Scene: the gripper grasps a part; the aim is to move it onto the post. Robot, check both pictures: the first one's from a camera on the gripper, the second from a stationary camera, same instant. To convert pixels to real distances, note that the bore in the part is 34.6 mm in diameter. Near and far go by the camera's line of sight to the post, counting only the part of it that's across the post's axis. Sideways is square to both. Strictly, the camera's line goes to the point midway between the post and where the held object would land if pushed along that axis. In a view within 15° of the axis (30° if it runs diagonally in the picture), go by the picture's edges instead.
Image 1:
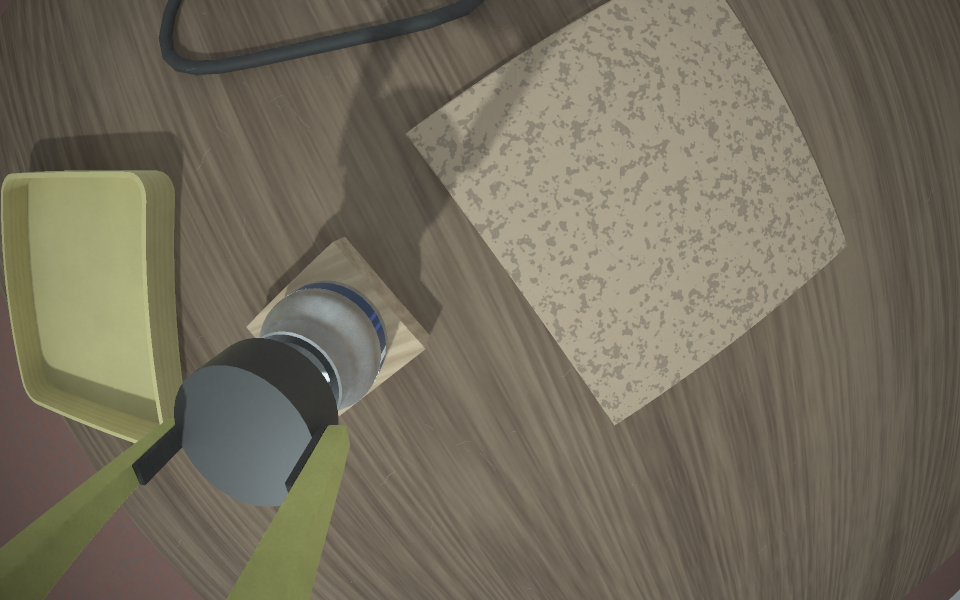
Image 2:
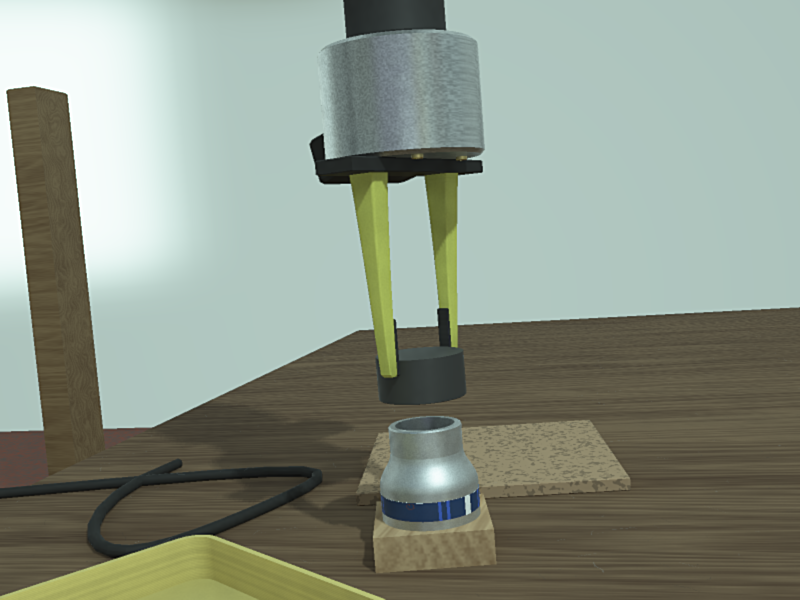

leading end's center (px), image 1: x=271, y=405
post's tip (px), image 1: x=289, y=384
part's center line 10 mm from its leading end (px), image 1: x=256, y=423
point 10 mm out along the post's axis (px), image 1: x=276, y=399
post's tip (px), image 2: x=424, y=423
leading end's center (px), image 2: x=422, y=396
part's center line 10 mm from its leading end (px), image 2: x=420, y=373
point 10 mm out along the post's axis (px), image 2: x=422, y=401
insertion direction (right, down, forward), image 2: [0.08, 0.99, 0.08]
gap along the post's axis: 12.6 mm
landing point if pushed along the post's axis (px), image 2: x=424, y=423
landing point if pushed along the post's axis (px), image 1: x=288, y=386

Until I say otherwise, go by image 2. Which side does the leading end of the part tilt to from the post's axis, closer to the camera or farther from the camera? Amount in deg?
0°
